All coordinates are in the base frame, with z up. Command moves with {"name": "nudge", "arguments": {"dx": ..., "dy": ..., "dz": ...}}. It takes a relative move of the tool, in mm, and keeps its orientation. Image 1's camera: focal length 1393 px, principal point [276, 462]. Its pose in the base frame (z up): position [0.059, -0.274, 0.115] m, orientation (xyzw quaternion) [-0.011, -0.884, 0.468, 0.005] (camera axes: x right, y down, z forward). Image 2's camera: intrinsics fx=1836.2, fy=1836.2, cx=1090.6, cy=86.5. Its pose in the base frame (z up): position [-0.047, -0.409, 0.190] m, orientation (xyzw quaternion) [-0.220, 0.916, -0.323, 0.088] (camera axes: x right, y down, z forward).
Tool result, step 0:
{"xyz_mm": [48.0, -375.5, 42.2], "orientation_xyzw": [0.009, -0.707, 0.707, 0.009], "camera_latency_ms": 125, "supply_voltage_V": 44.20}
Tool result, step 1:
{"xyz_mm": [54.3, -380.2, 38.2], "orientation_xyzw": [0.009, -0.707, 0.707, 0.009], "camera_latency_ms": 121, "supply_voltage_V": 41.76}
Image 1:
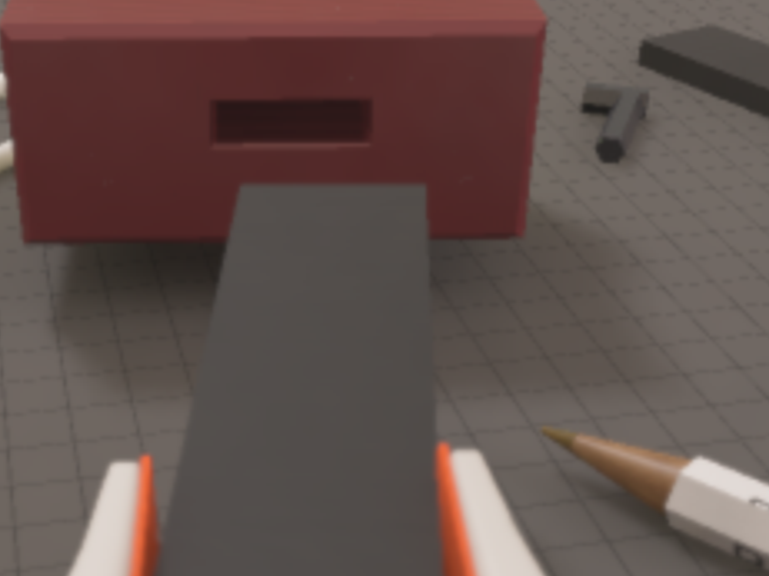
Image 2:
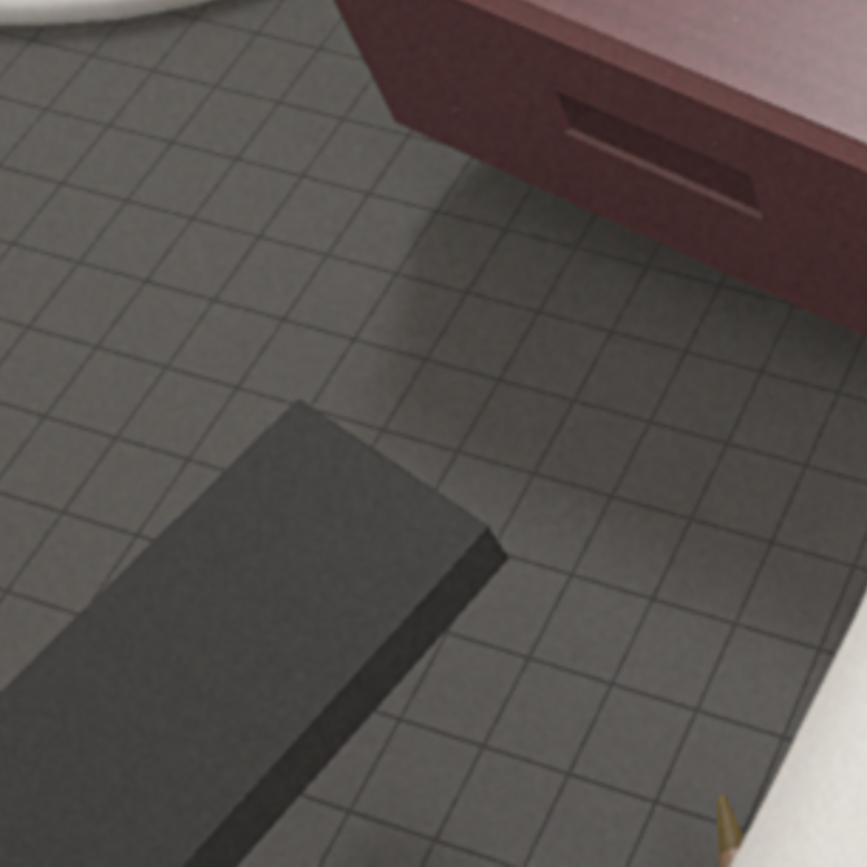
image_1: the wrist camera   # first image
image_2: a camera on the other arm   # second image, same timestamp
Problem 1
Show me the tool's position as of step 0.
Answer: [48.0, -375.5, 42.2]
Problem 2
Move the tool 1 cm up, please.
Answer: {"name": "nudge", "arguments": {"dx": 0.0, "dy": 0.0, "dz": 10.0}}
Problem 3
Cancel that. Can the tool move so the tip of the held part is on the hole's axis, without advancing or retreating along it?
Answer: {"name": "nudge", "arguments": {"dx": 4.1, "dy": 0.0, "dz": -4.3}}
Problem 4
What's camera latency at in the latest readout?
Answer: 121 ms
